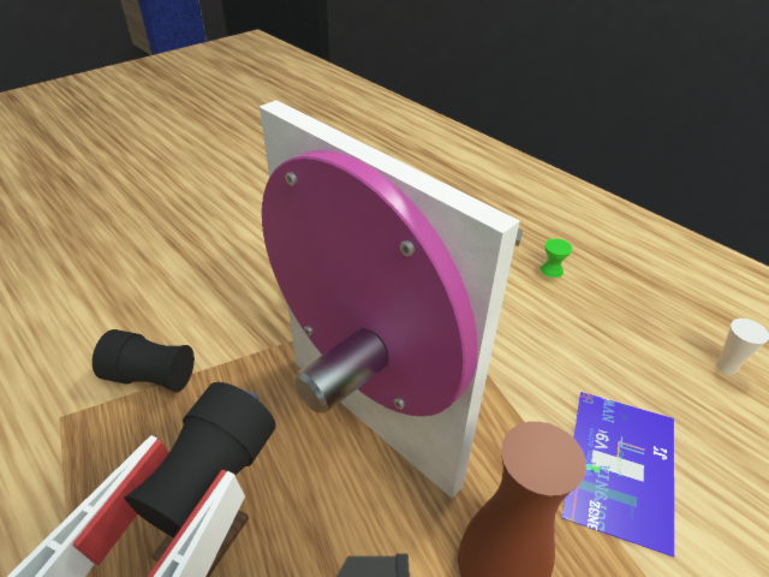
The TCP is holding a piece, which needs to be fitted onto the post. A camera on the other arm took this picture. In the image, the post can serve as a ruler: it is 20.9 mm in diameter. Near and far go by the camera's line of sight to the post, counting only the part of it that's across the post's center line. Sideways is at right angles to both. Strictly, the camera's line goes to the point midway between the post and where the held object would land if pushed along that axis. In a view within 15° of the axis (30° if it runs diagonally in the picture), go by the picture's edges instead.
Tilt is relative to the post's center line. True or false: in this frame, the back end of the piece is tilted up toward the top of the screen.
False

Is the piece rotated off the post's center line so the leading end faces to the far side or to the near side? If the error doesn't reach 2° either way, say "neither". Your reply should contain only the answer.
Far side
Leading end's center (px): [242, 407]
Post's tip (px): [307, 395]
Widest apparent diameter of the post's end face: 40 px
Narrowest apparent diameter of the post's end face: 14 px
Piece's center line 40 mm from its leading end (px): [176, 497]
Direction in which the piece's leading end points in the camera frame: [0.42, -0.66, 0.62]
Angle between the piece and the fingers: 0.0°
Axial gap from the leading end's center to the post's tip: 24.6 mm
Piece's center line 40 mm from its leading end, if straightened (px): [148, 473]
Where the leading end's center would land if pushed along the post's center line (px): [291, 373]
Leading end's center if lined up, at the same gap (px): [259, 431]
